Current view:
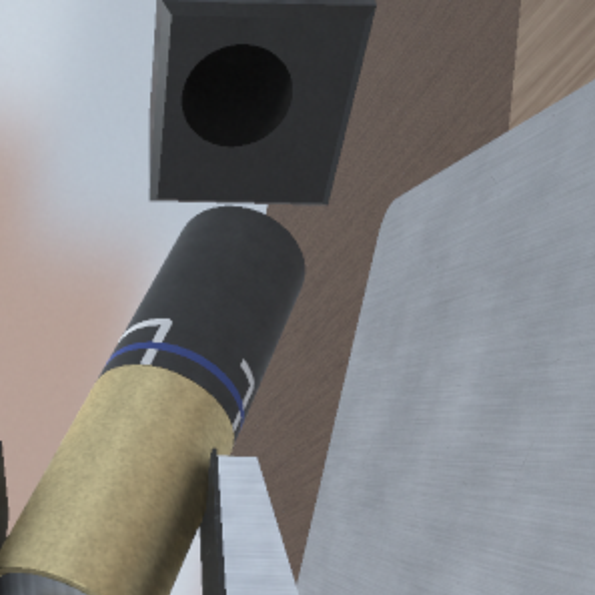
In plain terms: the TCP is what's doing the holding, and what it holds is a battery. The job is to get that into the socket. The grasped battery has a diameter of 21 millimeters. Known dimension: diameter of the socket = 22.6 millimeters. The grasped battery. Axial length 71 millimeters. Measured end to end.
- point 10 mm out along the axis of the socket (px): [239, 124]
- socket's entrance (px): [236, 97]
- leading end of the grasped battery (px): [240, 261]
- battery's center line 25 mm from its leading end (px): [187, 367]
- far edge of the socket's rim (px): [241, 146]
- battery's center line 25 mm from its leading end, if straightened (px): [251, 374]
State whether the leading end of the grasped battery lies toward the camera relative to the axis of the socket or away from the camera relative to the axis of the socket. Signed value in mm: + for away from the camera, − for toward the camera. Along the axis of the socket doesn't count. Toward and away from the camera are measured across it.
-8.3
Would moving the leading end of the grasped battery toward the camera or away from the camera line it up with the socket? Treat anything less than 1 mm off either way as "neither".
away
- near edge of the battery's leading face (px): [235, 204]
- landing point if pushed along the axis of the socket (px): [221, 61]
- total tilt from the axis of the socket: 21°
